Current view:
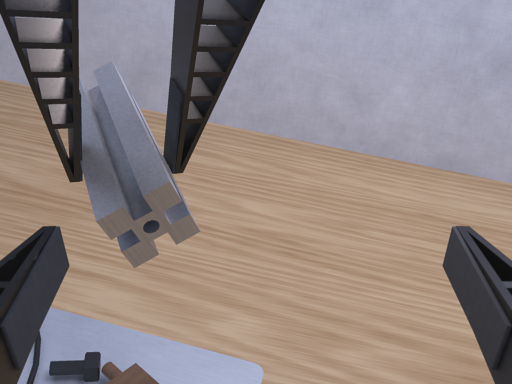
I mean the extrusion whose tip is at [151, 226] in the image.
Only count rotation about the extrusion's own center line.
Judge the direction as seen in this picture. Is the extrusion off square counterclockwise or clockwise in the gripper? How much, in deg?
30 degrees counterclockwise
